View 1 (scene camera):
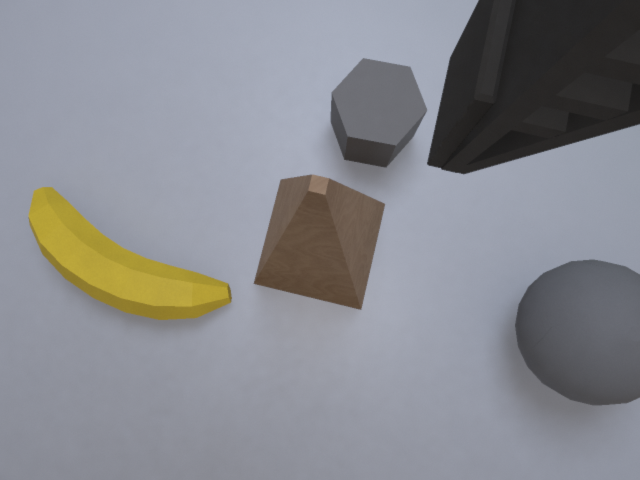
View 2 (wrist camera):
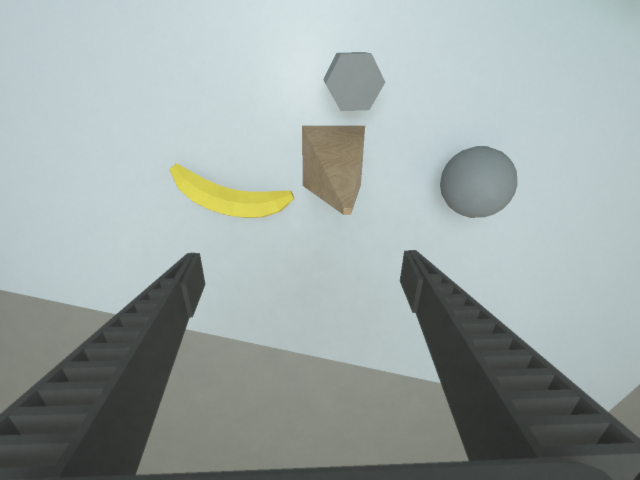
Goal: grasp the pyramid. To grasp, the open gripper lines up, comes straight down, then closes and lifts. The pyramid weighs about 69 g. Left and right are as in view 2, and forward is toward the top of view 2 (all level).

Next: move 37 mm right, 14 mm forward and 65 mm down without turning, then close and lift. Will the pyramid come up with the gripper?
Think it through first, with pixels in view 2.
Open fingertips: [289, 184] and [438, 183]
Their height above the table: 105 mm
Way in: clear.
Between the pads: nothing. They close 2 mm to the side of it.
Answer: No.

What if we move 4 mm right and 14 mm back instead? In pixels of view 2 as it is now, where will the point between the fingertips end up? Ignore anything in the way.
[313, 291]

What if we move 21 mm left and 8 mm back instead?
[258, 282]

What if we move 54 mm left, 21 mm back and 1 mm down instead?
[190, 306]

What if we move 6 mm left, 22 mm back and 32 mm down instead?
[292, 268]
